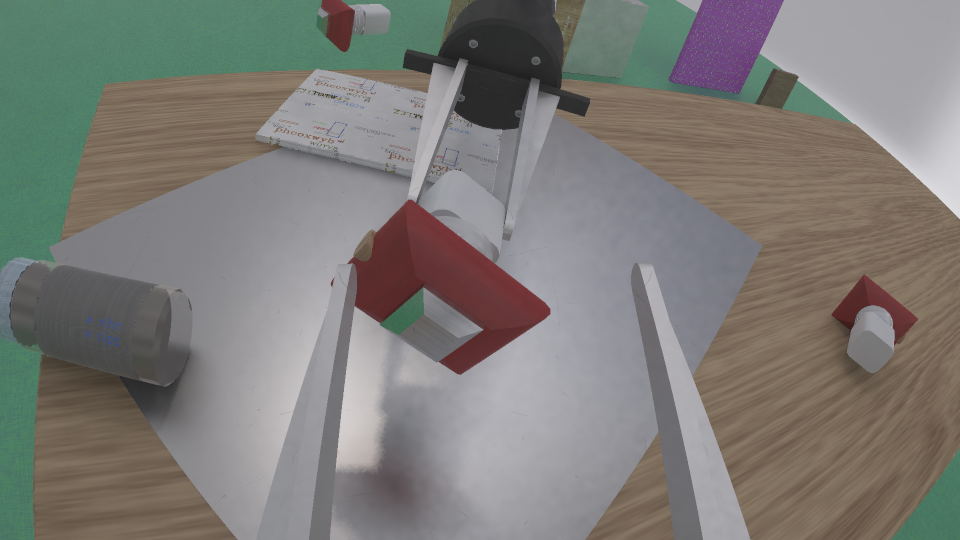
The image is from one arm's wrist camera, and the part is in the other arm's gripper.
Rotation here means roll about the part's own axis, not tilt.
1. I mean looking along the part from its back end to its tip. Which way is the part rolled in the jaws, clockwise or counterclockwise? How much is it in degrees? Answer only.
counterclockwise, 28 degrees
